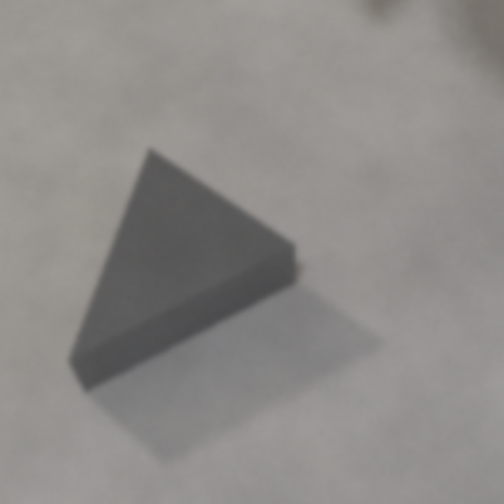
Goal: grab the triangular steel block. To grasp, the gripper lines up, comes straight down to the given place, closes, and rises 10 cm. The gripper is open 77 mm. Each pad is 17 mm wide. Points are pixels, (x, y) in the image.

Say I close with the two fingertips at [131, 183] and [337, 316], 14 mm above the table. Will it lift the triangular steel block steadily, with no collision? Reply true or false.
true
